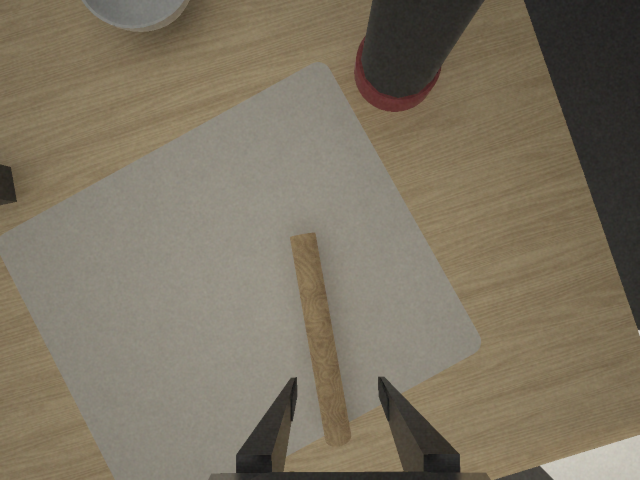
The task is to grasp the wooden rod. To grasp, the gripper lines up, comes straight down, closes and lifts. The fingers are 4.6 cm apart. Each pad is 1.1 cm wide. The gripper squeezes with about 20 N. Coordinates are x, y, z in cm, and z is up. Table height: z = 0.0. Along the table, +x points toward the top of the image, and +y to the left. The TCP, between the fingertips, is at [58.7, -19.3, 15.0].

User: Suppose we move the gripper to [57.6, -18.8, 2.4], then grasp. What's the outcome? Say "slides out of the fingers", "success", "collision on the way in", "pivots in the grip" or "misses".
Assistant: slides out of the fingers

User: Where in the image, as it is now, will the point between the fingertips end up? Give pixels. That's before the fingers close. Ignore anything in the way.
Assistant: [327, 337]

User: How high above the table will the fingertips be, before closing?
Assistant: 2.4 cm

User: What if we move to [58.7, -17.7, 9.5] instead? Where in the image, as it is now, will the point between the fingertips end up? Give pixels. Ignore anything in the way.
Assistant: [313, 351]

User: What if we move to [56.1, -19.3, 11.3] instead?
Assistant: [335, 398]
